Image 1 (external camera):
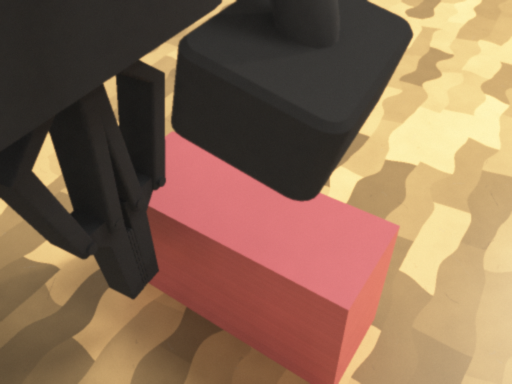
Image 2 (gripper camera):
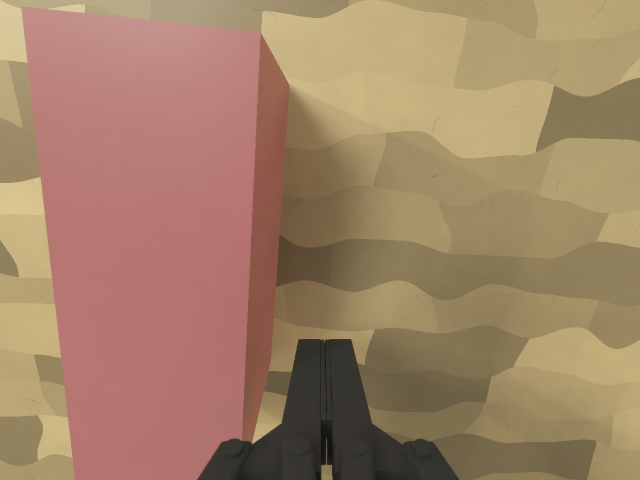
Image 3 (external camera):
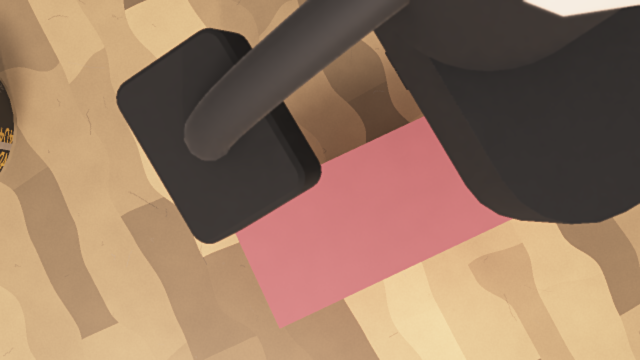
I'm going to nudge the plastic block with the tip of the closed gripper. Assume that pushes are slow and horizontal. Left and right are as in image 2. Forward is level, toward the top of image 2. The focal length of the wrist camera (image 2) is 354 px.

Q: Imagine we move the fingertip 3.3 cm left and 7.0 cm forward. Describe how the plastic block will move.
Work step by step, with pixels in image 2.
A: The push goes from [324, 357] to [222, 167].
In image 2, it goes mostly up.
The center of mass is at [198, 257]. Projected to the push's height, it's at [184, 270].
The push's line passes right of the center of mass.
Pushing up, right of the center of mass, turns it counterclockwise.
Answer: It slides, and turns counterclockwise by about 15° (seen from above).
